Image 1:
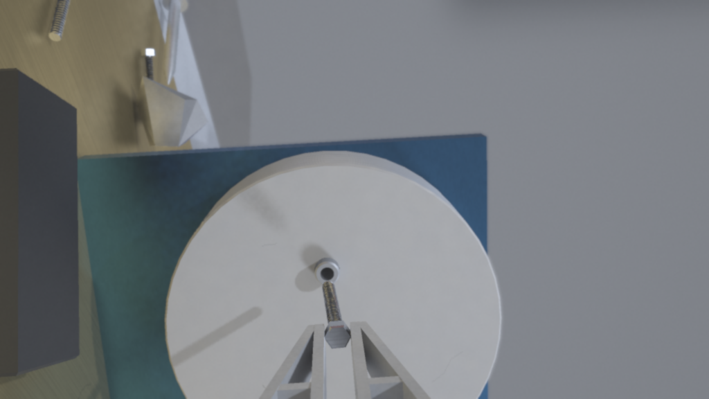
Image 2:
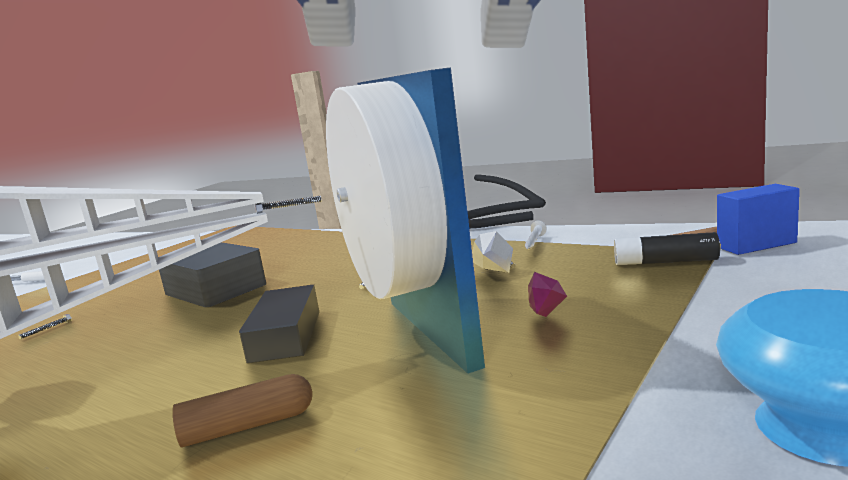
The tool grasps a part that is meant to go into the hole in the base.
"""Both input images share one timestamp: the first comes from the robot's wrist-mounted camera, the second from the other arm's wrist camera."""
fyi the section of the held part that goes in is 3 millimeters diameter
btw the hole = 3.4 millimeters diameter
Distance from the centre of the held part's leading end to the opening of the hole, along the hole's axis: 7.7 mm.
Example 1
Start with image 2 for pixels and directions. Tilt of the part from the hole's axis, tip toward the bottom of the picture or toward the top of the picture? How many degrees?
Down, 3 deg
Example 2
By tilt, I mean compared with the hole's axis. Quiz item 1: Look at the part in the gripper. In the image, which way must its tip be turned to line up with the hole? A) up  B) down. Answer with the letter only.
A
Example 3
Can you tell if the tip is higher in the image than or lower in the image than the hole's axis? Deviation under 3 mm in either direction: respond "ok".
ok
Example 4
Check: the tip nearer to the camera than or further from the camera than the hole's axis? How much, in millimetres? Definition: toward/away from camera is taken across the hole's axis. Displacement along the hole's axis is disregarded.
Nearer, 0.4 mm
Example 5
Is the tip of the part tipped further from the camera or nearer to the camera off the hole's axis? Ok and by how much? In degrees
Further, 1 deg
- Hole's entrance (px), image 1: (327,273)
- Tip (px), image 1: (328,286)
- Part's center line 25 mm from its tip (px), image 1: (337,332)
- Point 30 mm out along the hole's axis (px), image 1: (328,324)
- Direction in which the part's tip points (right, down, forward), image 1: [-0.11, -0.23, 0.97]
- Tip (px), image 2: (320,198)
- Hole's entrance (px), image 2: (338,195)
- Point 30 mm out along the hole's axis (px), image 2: (267,209)
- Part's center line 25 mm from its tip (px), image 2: (260,206)
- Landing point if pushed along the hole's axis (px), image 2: (338,195)
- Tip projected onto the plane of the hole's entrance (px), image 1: (328,275)
